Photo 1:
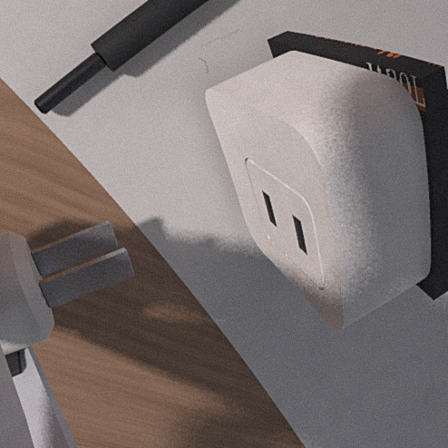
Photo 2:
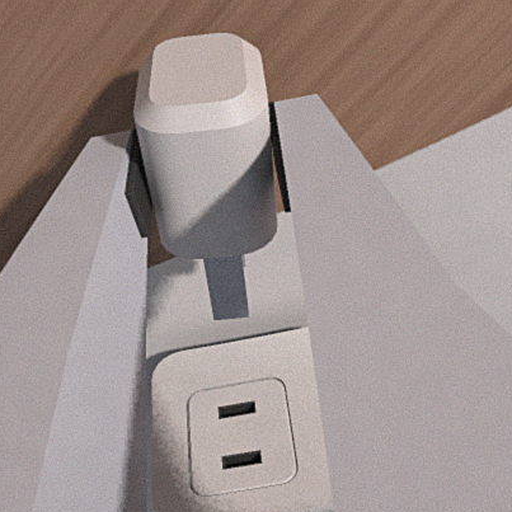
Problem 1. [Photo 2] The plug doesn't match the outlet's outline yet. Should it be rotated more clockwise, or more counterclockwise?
It should be rotated more counterclockwise.
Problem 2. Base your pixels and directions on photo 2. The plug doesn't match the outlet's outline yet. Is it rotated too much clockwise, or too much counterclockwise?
It's rotated too much clockwise.
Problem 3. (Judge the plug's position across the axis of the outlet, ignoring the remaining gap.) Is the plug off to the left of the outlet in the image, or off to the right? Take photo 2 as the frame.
It's off to the right.
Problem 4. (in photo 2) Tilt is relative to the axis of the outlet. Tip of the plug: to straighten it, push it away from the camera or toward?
Toward
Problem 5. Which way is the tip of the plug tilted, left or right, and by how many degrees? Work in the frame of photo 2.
Left, 6 degrees
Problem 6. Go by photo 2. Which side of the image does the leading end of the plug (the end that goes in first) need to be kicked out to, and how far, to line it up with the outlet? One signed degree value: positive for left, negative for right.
-6°
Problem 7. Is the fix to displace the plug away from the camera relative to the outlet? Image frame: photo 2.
No
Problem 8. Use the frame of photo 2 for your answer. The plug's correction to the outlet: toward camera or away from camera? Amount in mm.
Toward camera, 9 mm.
